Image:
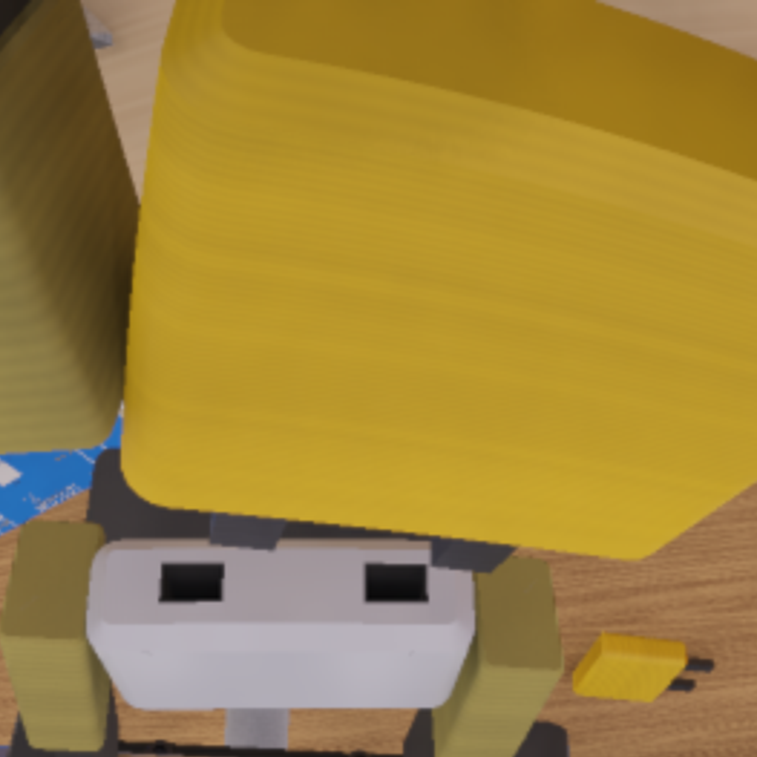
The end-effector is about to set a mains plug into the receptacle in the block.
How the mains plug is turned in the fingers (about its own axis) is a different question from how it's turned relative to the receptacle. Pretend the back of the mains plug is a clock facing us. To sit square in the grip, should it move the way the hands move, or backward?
It should move the way the hands move, 3°.

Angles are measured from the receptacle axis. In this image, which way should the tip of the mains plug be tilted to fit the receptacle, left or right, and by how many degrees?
Right, 12 degrees

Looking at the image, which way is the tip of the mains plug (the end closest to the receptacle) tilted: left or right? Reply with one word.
left

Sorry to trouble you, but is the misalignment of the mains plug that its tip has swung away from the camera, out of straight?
Yes

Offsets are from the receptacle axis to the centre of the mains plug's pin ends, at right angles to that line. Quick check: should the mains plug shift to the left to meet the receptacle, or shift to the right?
It should shift to the left.
